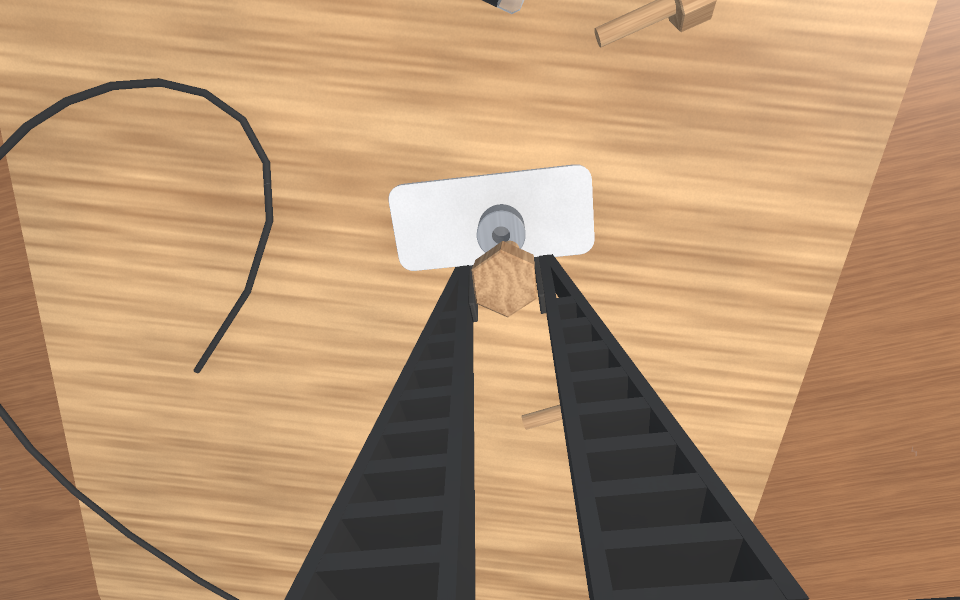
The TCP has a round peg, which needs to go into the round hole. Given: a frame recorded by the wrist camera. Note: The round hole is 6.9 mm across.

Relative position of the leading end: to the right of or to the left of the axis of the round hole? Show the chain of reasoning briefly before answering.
Leading end at [509, 250], round hole at [501, 235]
Gap along the axis ≈ 25.7 mm
Pushed straight in, it lands at [509, 232]
Its miss has a component of 8.2 px to the right
Scale that way ≈ 2.64 px/mm
Offset = 8.2 / 2.64 = 3.1 mm
=> Right

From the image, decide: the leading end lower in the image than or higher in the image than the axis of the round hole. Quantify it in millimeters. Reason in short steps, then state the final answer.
Leading end at [509, 250], round hole at [501, 235]
Gap along the axis ≈ 25.7 mm
Pushed straight in, it lands at [509, 232]
Its miss has a component of 2.7 px toward the top of the picture
Scale that way ≈ 2.58 px/mm
Offset = 2.7 / 2.58 = 1.0 mm
=> 1.0 mm higher

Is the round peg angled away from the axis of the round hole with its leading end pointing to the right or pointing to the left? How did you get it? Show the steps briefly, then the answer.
Leading end at [509, 250]
30 mm back along its center line: [505, 276]
If it were straight, that would be at [510, 278]
The difference has a component of 4.8 px to the left
At about 3.56 px/mm, that's 4.8 / 3.56 = 1.3 mm
Its tail end leans asin(1.3 / 30) = 2° that way, so its leading end points to the right
=> Right
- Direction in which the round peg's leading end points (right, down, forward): [0.09, -0.33, 0.94]
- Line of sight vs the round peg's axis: 14 degrees
